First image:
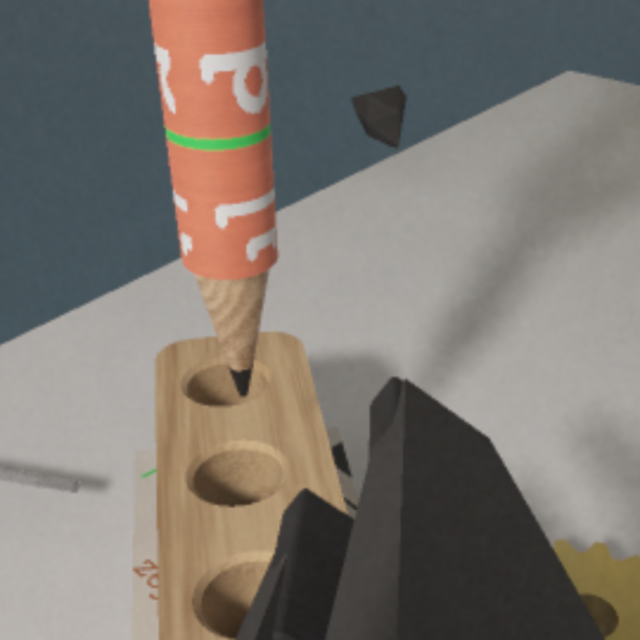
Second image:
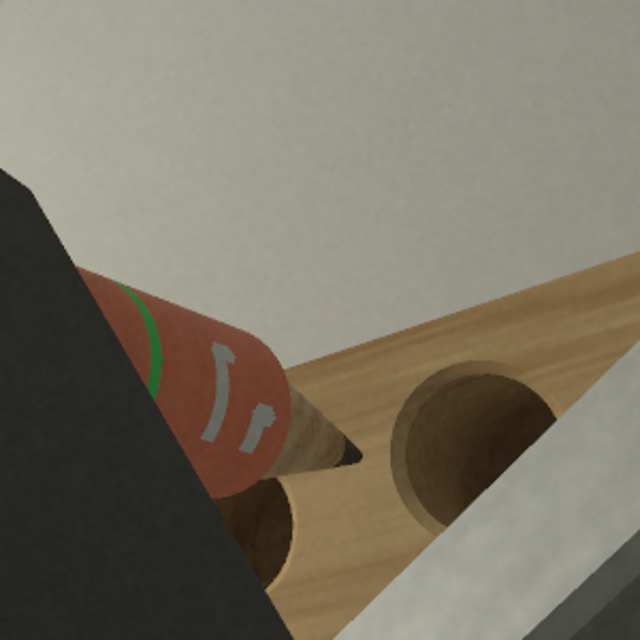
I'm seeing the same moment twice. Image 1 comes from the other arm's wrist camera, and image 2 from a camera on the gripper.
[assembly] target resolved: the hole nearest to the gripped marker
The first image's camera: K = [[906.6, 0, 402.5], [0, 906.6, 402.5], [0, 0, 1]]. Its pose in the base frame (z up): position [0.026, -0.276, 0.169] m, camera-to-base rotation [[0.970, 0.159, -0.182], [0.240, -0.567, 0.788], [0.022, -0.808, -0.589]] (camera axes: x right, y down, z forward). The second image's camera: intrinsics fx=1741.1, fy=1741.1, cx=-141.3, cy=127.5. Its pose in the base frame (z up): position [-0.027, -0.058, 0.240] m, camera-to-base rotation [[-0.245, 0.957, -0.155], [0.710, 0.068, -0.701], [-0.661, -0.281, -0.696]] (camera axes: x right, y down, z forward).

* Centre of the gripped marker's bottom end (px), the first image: (243, 395)
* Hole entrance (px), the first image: (237, 471)
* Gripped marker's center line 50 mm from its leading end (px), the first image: (219, 136)
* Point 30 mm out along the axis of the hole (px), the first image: (224, 350)
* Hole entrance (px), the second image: (478, 452)
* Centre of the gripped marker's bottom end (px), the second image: (355, 456)
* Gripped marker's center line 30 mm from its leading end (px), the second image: (207, 409)
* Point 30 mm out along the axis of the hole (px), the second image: (355, 408)
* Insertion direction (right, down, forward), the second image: [0.66, 0.28, 0.70]
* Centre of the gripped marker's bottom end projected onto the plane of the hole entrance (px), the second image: (446, 485)
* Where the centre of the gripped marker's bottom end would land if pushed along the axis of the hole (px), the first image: (252, 484)
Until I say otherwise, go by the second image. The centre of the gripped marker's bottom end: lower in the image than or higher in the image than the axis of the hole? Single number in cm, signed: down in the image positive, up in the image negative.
0.5
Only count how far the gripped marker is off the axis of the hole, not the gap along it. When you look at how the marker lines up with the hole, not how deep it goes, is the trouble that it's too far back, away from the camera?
Yes
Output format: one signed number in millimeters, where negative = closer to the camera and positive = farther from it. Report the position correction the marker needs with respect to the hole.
-2
